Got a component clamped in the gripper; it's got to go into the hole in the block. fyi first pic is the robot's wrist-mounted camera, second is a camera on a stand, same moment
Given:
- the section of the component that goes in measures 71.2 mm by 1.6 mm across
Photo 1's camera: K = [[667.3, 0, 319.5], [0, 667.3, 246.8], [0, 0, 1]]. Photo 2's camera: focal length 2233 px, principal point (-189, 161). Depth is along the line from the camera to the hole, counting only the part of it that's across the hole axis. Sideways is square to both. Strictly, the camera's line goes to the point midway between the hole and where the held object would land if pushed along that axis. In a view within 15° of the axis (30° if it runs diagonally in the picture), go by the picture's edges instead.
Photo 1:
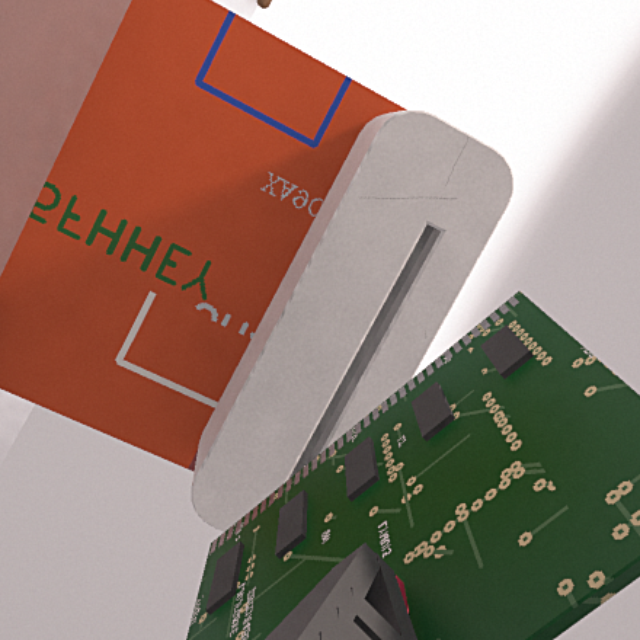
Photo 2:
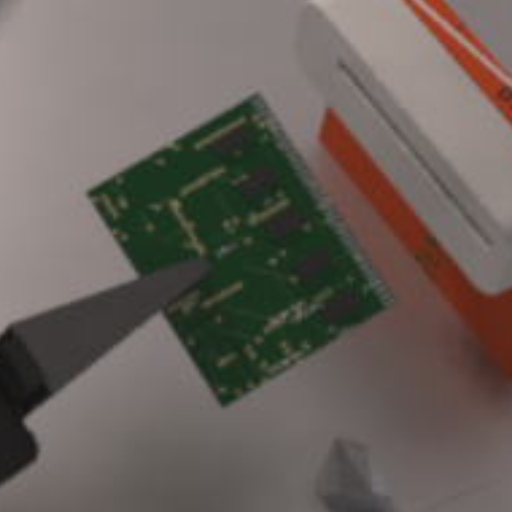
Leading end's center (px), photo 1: (362, 424)
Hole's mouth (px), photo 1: (354, 376)
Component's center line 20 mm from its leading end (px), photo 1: (370, 486)
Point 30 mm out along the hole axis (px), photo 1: (380, 437)
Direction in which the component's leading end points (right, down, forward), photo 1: [0.00, -0.19, 0.98]
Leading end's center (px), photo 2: (326, 196)
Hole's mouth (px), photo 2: (411, 152)
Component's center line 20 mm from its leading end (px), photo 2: (270, 230)
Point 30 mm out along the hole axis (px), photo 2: (324, 192)
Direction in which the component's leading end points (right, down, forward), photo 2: [0.85, -0.48, 0.22]
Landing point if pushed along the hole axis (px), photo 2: (408, 158)
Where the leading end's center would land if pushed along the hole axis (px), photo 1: (340, 368)
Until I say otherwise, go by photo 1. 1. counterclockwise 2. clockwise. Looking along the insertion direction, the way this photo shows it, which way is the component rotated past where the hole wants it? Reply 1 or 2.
2
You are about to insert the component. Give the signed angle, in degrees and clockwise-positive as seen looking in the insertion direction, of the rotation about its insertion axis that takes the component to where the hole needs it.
-20°
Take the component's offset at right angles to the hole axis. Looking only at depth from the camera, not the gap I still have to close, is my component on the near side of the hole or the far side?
It's on the near side.
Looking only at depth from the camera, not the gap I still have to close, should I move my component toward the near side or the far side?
Toward the far side.
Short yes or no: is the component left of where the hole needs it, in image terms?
Yes
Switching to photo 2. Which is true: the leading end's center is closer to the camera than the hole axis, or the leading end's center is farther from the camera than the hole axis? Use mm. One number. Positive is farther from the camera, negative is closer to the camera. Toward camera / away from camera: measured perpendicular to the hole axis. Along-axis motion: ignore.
3.2
